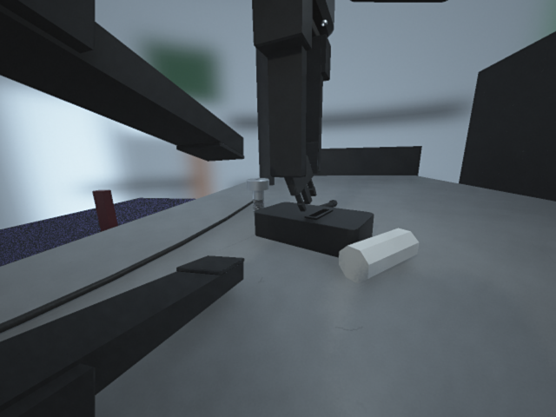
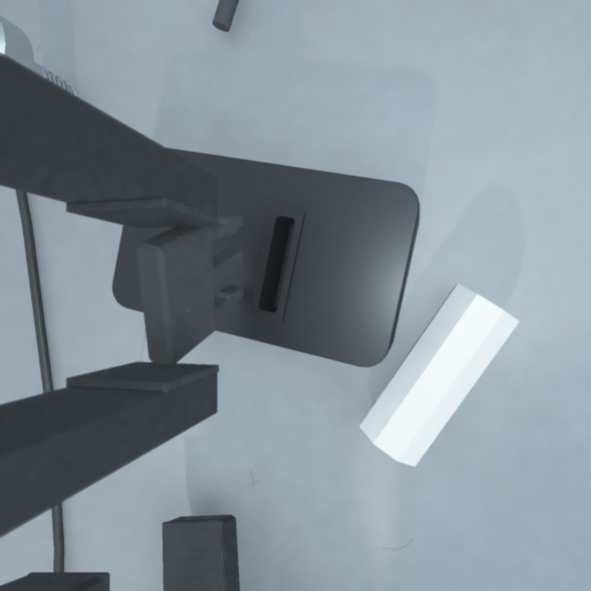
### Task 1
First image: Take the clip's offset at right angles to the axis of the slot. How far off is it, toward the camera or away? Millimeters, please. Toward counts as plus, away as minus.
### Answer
-4.5 mm

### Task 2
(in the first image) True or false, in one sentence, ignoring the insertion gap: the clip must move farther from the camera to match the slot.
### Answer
False, it must not move farther from the camera.

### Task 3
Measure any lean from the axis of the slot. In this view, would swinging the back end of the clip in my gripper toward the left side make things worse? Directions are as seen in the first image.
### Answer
Yes

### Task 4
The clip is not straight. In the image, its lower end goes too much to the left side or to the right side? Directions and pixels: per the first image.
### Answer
right

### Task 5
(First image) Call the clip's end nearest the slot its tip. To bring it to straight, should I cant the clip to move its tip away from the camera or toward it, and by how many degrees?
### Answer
Tip toward the camera, 20.6°

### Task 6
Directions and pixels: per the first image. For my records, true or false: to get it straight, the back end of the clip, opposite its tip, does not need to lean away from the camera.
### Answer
False

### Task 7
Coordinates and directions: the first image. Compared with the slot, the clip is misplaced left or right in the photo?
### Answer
Left

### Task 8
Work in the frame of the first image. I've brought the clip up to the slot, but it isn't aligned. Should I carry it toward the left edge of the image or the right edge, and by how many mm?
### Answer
The right edge, 9.5 mm

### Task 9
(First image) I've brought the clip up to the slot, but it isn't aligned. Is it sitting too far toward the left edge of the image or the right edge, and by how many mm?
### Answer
The left edge, 9.5 mm

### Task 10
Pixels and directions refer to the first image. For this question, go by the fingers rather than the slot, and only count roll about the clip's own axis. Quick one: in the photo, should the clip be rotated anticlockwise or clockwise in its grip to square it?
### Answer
It should be rotated anticlockwise in its grip.
